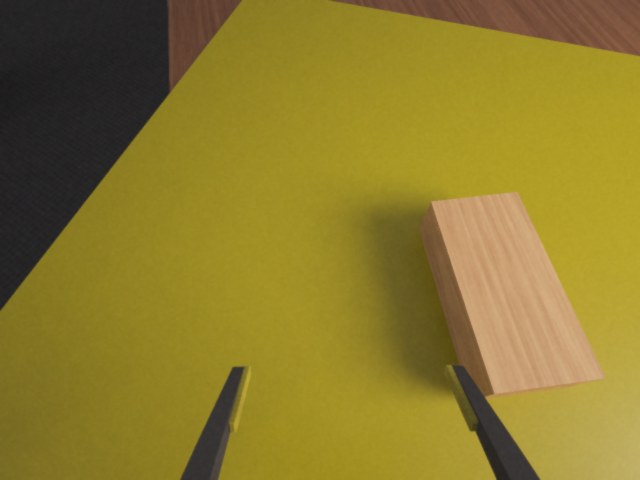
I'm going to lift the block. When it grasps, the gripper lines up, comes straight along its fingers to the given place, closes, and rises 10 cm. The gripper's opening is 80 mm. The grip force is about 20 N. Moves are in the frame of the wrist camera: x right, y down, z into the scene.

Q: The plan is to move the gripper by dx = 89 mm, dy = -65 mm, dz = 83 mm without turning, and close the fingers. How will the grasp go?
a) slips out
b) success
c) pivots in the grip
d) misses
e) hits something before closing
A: b
